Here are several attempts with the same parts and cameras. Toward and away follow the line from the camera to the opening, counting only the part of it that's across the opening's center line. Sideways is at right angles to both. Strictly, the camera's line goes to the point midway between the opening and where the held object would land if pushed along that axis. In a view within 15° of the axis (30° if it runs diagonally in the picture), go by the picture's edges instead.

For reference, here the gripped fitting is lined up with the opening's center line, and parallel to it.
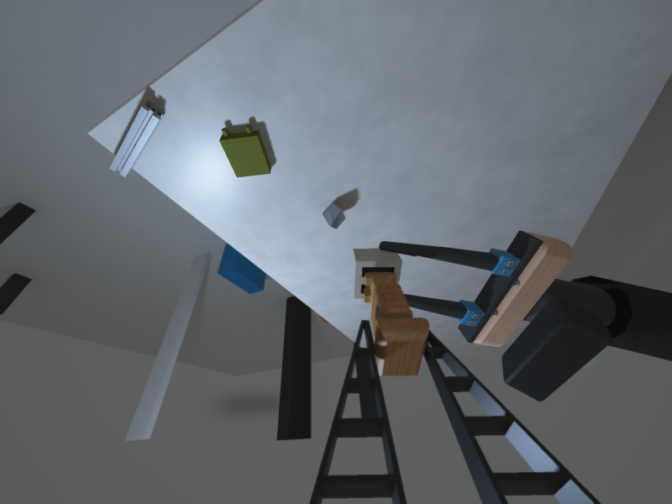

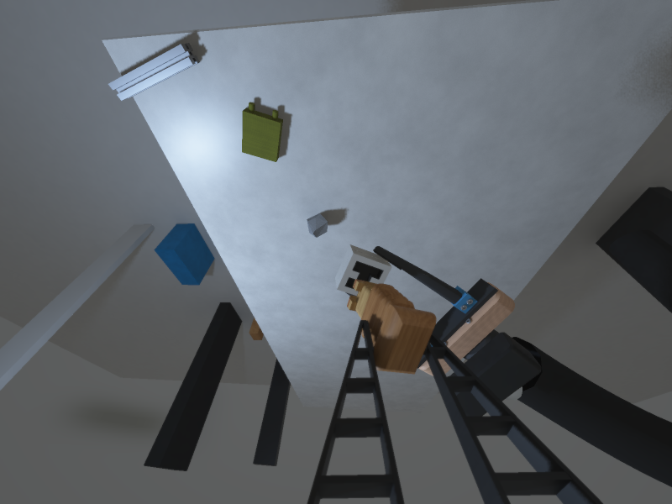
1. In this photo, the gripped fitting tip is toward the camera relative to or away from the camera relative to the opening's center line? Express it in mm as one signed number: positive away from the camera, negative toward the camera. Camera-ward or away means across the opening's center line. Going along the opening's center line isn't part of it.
4.3
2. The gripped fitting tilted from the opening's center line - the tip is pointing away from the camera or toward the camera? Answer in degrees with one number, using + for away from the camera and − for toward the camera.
2
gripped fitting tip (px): (362, 292)
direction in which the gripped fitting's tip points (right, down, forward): [-0.22, -0.26, 0.94]
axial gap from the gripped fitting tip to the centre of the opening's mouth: 14.1 mm

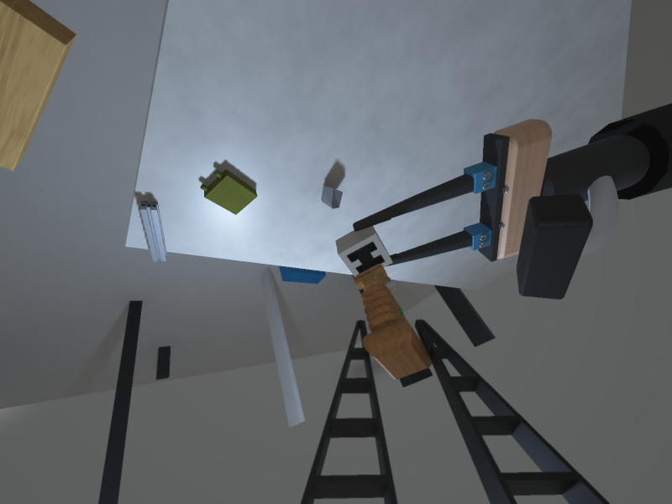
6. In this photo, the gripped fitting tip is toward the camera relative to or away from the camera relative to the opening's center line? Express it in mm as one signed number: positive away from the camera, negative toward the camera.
0.7
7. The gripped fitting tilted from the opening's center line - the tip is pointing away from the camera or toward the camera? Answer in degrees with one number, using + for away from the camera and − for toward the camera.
0
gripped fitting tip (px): (372, 277)
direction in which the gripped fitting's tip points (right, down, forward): [-0.09, -0.57, 0.82]
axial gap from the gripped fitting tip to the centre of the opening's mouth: 24.2 mm

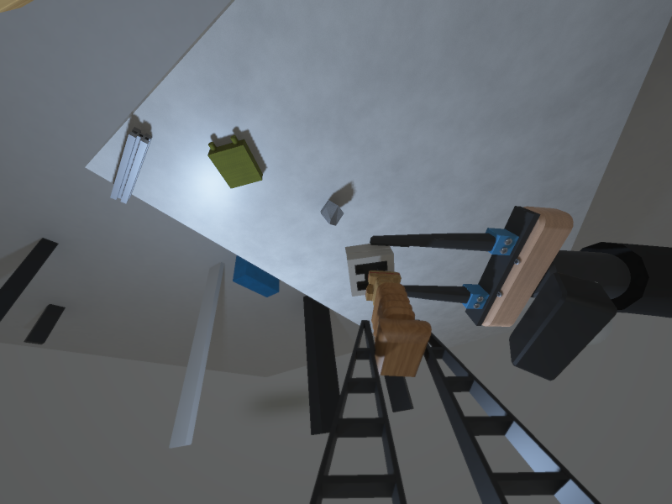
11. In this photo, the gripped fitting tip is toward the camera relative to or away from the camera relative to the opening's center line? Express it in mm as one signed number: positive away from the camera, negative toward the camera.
4.4
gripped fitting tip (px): (381, 280)
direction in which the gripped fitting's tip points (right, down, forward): [0.03, -0.50, 0.87]
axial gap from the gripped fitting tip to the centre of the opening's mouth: 3.5 mm

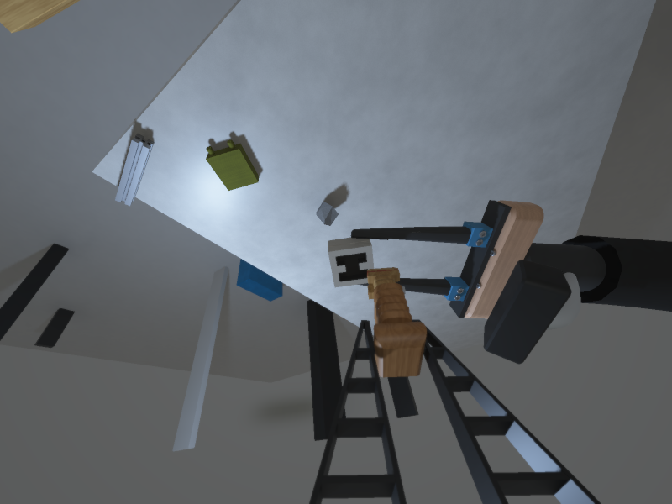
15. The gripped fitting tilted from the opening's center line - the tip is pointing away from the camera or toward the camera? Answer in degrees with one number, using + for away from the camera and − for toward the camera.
-5
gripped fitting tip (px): (381, 277)
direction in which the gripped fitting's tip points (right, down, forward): [0.03, -0.56, 0.83]
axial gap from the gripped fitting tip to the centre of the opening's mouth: 16.0 mm
